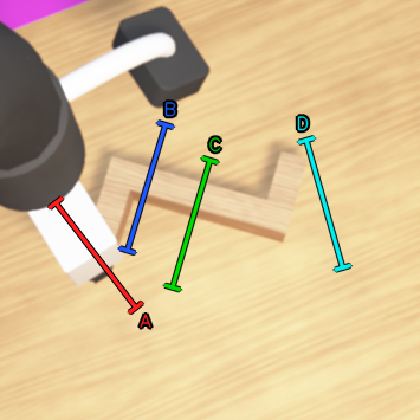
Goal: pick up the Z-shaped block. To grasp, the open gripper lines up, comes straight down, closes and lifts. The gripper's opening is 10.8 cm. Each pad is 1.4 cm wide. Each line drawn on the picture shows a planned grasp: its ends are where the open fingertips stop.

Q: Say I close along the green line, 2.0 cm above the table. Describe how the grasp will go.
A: It's held firmly, and lifts cleanly.
